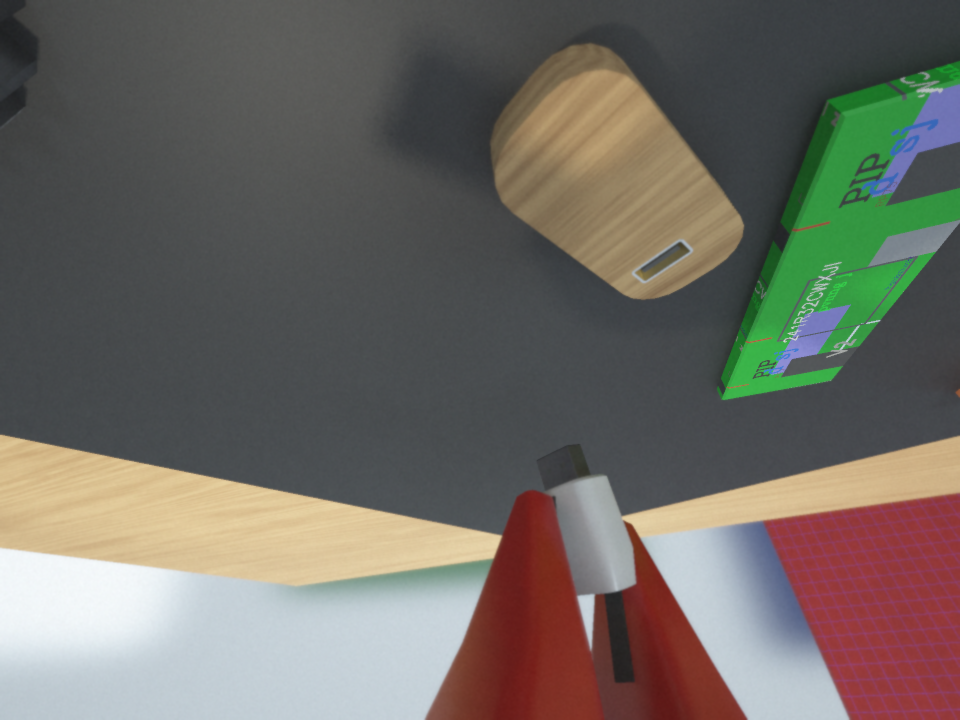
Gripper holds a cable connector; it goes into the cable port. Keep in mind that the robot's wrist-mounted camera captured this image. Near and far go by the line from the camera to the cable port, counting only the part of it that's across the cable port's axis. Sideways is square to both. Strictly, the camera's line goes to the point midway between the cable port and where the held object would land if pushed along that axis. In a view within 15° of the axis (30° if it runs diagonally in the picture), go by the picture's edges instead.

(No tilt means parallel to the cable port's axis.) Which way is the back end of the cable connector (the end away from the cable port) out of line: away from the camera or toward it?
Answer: Away from the camera

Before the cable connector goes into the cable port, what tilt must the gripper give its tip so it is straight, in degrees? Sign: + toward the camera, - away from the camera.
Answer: -13°

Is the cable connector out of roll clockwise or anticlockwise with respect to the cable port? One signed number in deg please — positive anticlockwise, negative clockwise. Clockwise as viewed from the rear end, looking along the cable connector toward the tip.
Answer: 10

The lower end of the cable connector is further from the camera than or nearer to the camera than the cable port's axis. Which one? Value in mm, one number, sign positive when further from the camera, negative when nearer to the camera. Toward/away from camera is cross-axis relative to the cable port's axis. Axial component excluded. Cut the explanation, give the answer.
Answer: 14.5

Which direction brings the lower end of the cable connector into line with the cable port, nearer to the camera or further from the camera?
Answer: nearer

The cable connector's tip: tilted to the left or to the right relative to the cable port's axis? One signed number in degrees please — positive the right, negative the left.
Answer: -5

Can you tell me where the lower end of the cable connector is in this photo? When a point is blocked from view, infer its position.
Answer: (557, 452)

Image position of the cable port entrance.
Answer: (661, 262)

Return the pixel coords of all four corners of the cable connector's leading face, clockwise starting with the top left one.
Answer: (535, 460), (566, 445), (580, 443), (549, 458)

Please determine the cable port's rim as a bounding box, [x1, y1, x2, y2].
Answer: [633, 240, 690, 281]

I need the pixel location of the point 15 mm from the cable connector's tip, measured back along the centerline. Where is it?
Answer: (580, 522)

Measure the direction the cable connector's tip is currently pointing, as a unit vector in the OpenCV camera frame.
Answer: [-0.24, -0.88, 0.41]

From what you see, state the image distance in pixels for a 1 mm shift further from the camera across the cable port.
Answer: 3.2

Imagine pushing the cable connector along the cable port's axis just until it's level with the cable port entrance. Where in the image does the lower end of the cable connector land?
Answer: (537, 341)

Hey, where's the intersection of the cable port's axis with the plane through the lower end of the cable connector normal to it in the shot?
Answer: (718, 385)

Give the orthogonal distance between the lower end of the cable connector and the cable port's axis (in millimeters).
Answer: 35.5
